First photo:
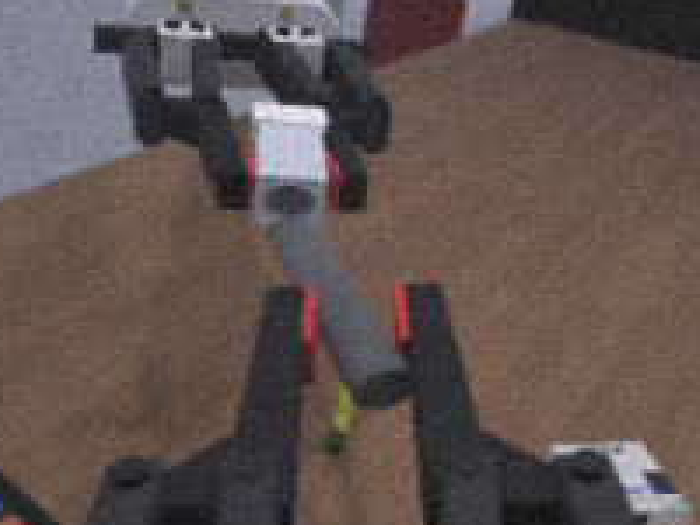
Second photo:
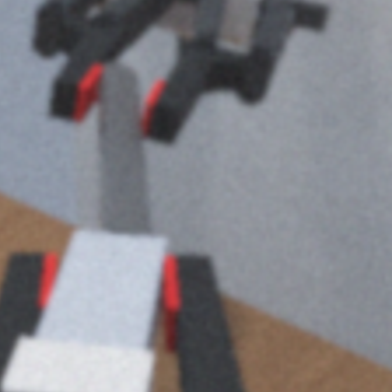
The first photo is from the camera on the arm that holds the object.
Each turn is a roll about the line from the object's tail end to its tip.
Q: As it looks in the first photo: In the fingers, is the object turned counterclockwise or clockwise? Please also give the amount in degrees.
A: counterclockwise, 11°
